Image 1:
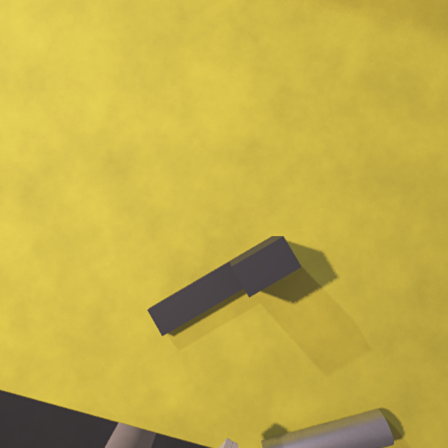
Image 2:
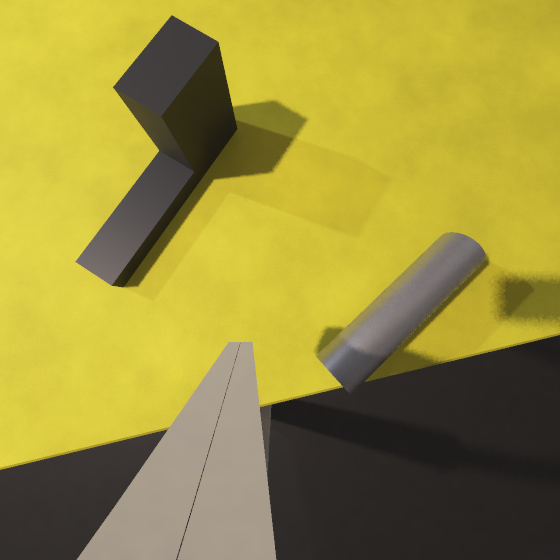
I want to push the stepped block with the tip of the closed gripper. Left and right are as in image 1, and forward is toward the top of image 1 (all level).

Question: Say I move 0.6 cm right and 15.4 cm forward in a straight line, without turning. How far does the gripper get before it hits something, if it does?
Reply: About 12.2 cm
